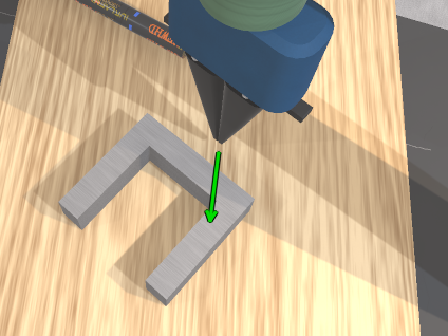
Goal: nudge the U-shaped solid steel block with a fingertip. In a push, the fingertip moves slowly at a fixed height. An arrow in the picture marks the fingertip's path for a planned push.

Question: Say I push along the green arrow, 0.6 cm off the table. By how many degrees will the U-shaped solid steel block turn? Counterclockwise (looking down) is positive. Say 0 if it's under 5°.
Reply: -22
